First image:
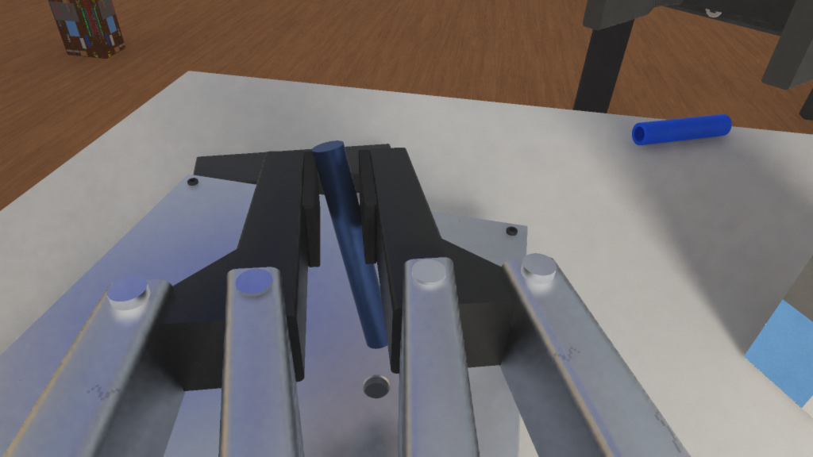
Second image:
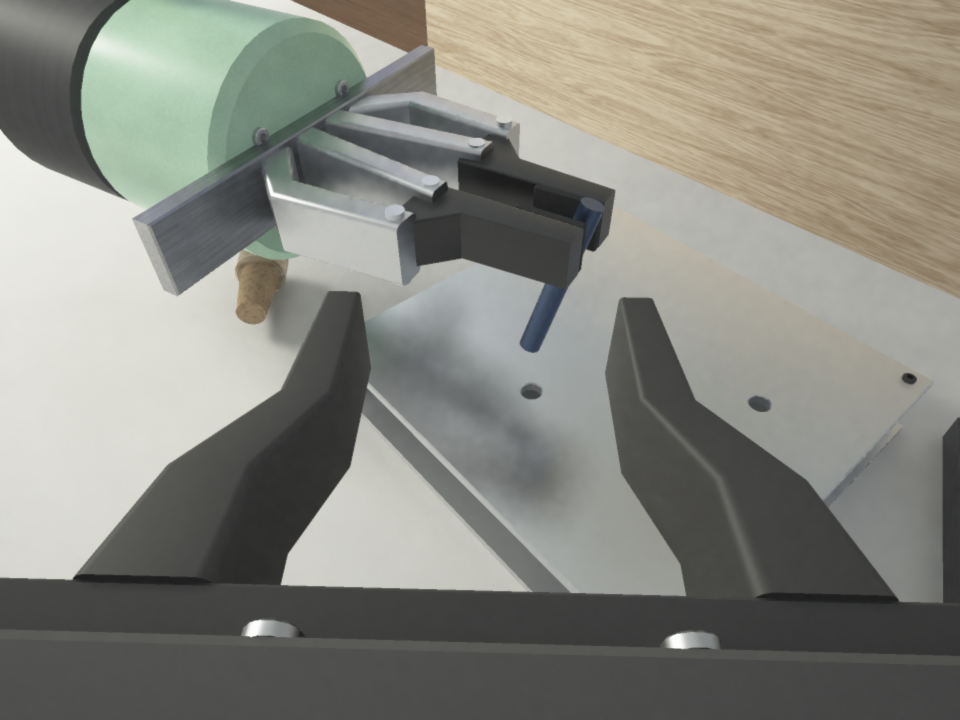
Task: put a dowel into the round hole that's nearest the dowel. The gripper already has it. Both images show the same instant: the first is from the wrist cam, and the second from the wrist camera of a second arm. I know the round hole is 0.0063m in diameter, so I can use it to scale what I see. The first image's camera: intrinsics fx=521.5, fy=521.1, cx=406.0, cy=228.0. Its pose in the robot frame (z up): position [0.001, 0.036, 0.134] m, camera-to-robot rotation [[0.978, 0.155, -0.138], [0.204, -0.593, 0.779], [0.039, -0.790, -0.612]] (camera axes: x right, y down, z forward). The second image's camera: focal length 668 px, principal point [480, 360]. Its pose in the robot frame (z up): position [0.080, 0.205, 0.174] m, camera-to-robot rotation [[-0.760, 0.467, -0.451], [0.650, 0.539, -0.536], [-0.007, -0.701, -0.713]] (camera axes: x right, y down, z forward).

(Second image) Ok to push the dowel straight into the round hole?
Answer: Not yet. Swing the dowel's back end 16° left and 5° to the near side, pivoting on its tip. Shift the dowel 1 mm right. Then push it straight in.
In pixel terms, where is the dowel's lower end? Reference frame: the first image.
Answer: [379, 339]
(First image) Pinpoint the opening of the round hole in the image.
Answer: [376, 386]
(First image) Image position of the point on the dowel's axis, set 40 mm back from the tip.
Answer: [335, 176]
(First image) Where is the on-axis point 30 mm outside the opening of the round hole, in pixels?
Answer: [376, 301]
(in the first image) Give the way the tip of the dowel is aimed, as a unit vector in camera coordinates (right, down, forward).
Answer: [0.19, 0.88, 0.44]
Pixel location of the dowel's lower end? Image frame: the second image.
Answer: [529, 345]
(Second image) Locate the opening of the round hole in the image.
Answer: [531, 390]
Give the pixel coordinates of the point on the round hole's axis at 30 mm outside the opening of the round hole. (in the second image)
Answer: [536, 316]
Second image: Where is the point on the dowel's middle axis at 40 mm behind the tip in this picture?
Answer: [583, 225]
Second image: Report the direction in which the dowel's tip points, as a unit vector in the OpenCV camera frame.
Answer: [-0.28, 0.72, 0.64]
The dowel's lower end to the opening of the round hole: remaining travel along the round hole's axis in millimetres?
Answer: 19 mm
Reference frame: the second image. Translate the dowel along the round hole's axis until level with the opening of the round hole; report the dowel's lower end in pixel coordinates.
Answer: [526, 390]
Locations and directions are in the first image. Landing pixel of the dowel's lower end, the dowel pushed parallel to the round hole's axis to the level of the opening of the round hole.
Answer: [378, 390]
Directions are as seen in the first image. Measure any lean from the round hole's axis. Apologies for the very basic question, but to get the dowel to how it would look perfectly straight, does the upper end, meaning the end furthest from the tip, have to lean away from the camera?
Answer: No
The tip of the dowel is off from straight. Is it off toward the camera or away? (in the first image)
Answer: toward
